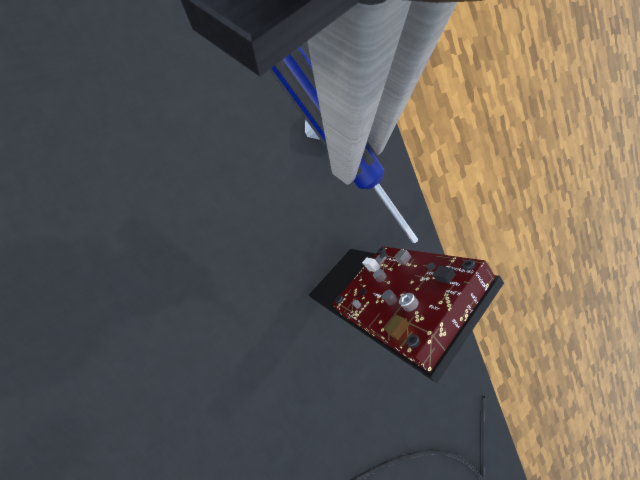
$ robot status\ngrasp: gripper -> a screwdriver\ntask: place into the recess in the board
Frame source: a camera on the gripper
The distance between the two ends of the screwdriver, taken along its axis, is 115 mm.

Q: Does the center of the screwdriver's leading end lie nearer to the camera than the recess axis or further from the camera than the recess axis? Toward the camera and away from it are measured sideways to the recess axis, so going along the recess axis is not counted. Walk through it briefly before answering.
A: Tip at x=415, y=241, recess at x=406, y=298
Gap along the axis ≈ 18.4 mm
Pushed straight in, it lands at x=432, y=264
Its miss has a component of 14.0 px further from the camera
Scale that way ≈ 1.2 px/mm
Offset = 14.0 / 1.2 = 11.7 mm
Answer: Further
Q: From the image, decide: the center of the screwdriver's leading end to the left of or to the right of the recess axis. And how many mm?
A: 22.0 mm right
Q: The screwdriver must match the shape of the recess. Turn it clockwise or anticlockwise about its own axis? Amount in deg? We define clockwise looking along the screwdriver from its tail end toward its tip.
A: Can't tell exactly from this view: somewhere between 35 degrees clockwise and 19 degrees anticlockwise. I'd look again from closer, or from another side.
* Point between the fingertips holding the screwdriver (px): x=357, y=161
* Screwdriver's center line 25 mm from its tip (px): x=390, y=205
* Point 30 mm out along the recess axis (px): x=374, y=259
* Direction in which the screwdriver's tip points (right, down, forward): [0.62, 0.71, 0.33]
